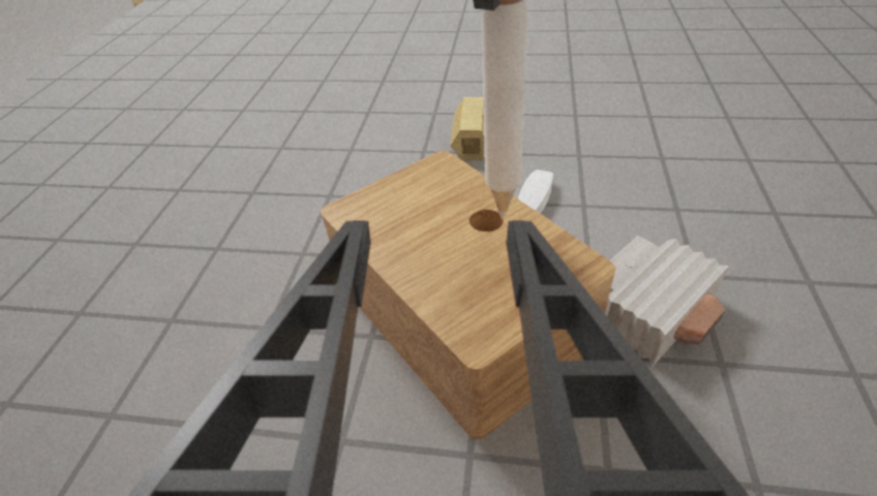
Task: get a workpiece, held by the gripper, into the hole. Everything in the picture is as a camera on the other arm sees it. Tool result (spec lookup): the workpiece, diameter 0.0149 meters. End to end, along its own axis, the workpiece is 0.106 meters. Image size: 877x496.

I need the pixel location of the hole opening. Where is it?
(486, 220)
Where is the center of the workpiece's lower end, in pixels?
(502, 218)
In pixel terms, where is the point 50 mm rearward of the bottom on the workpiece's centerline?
(503, 120)
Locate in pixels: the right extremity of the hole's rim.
(503, 220)
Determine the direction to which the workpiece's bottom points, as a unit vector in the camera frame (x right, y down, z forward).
[0.08, 0.70, 0.70]
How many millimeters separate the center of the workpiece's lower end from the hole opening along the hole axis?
5 mm
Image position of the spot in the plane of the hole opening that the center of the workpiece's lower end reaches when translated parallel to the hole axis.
(502, 227)
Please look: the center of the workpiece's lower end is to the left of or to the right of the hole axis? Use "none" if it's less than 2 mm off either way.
right
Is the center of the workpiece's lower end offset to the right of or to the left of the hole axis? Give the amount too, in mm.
right, 8 mm
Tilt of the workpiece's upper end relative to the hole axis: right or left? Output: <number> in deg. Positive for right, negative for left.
-1
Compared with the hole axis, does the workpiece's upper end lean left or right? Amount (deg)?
left, 1°
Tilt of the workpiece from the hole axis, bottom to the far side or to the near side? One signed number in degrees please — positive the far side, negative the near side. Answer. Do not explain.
1
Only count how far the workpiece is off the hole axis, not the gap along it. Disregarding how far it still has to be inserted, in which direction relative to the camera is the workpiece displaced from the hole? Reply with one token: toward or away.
toward
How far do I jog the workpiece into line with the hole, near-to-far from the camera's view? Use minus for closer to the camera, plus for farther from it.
+4 mm
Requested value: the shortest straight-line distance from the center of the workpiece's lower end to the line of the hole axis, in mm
9 mm
